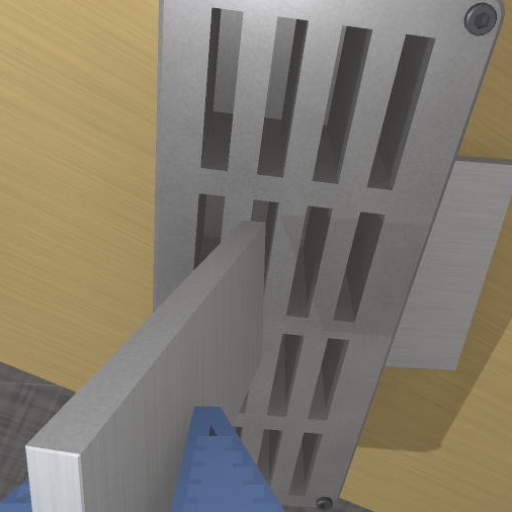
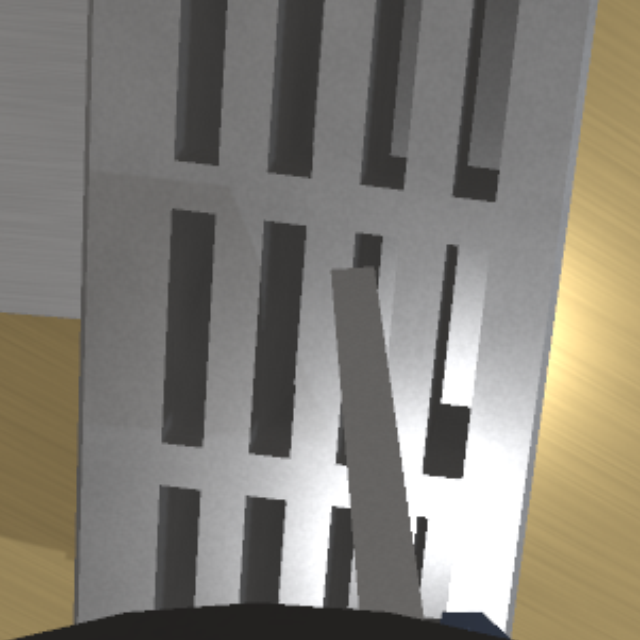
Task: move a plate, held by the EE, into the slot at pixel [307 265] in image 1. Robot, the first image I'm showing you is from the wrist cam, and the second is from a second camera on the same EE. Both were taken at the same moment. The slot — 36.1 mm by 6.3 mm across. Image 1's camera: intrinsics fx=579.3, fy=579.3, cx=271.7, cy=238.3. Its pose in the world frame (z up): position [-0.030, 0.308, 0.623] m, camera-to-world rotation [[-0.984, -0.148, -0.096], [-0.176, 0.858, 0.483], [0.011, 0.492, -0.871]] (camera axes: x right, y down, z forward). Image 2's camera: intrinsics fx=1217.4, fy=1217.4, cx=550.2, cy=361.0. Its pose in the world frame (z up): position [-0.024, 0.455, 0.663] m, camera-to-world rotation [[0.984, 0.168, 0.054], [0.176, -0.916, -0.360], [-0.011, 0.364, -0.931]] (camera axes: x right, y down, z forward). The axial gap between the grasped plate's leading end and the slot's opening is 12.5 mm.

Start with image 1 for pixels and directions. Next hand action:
Swing the plate's back end 10° right and 18° away from the camera, pivoting on its tip. Roll it 8° clockwise, as seen from its back end. Move the plate 14 mm right and 2 mm away from the camera. Then slide it straight in.
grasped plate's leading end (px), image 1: x=252, y=291
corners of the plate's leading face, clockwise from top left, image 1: x=242, y=220, x=265, y=221, x=262, y=358, x=240, y=355
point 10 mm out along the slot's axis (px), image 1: x=309, y=290
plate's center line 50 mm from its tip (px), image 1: x=184, y=403
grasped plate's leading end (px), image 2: x=360, y=378
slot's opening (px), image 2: x=277, y=343
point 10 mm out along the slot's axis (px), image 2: x=262, y=362
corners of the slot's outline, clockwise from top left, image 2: x=263, y=220, x=307, y=226, x=290, y=458, x=248, y=453
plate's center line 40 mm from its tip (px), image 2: x=382, y=581
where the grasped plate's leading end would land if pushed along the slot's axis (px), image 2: x=373, y=353
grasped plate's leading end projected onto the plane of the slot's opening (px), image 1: x=253, y=260
